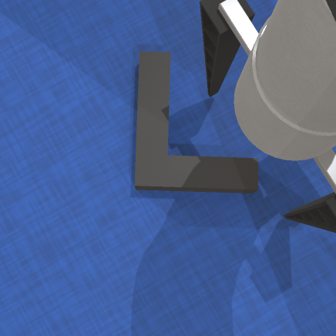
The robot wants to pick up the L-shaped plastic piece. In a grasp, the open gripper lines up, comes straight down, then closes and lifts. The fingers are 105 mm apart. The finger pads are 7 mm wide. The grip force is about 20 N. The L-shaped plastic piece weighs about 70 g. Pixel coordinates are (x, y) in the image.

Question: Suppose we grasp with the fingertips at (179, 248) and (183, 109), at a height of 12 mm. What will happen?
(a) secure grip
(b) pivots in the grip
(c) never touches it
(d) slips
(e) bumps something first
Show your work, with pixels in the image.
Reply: Way in: clear.
The fingers overlap it by 8 mm from their tips.
Width at the pads: 23 mm
Once gripped, the pads press on it head-on.
Weight: about 70 g
Center of mass: (175, 142), 24 mm horizontally from the middle of where it's gripped
The pads can hold that.
Answer: a
